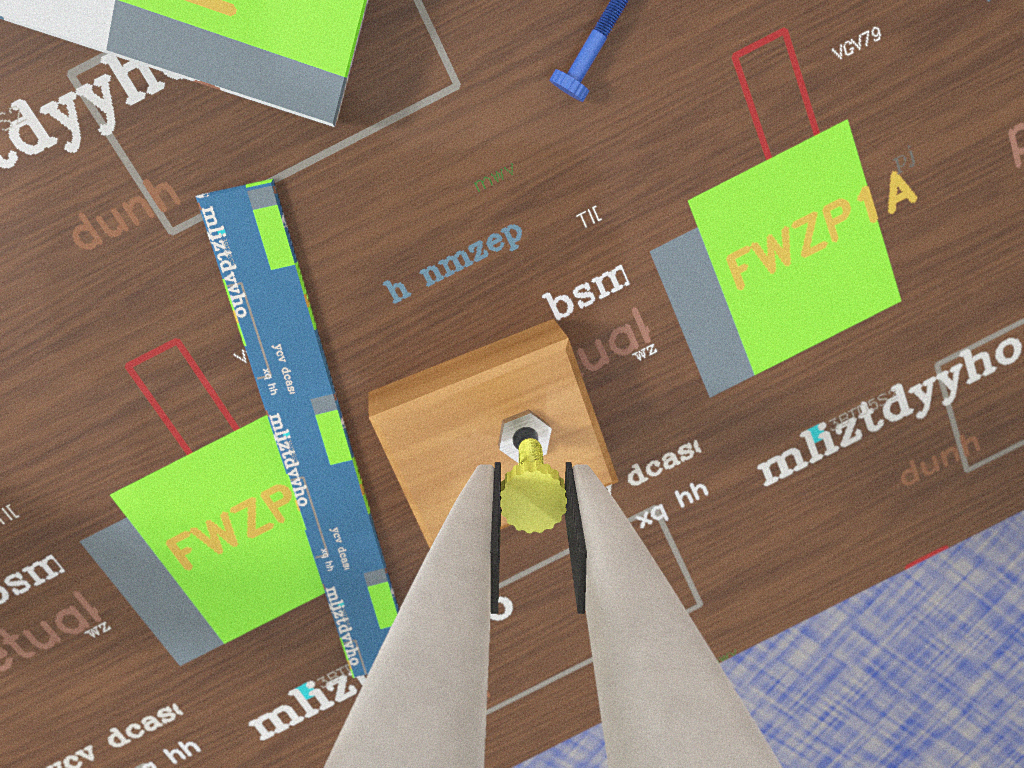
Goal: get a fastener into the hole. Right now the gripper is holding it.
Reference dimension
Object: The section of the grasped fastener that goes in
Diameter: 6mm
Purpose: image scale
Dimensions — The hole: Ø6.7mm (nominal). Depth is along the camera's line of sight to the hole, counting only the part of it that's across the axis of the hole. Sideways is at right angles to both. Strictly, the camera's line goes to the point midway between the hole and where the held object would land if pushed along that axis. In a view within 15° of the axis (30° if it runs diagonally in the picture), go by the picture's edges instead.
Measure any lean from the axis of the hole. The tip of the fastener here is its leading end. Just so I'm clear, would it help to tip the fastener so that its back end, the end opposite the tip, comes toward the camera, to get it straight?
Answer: No

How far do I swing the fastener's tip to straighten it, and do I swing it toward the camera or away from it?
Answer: 6°, toward the camera

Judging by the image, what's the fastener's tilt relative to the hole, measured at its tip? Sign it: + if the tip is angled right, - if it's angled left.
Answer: 8°

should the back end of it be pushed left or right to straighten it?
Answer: right

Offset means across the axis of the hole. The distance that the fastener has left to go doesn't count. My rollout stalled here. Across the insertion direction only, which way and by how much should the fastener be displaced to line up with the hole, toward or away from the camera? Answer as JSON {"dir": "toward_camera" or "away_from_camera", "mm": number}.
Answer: {"dir": "away_from_camera", "mm": 1}

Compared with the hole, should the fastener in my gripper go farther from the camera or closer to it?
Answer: It should go farther from the camera.

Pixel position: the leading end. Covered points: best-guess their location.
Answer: (530, 449)

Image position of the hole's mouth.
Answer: (525, 439)

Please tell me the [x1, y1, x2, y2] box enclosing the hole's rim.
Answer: [512, 426, 538, 451]

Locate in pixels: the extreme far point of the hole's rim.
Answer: (530, 450)

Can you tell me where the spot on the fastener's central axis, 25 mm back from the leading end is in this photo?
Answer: (532, 492)

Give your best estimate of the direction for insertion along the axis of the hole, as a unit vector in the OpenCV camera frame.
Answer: [-0.16, -0.34, 0.93]

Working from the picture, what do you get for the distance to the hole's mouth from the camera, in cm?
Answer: 21.6 cm

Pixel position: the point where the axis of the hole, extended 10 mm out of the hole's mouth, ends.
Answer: (532, 455)

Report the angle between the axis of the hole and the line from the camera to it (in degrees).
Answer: 26°

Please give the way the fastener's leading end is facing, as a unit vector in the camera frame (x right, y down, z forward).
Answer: [0.00, -0.30, 0.95]

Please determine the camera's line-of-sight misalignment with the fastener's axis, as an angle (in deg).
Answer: 22°

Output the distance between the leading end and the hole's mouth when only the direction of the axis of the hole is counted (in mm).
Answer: 8 mm

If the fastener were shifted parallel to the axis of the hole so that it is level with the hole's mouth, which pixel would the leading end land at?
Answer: (524, 436)
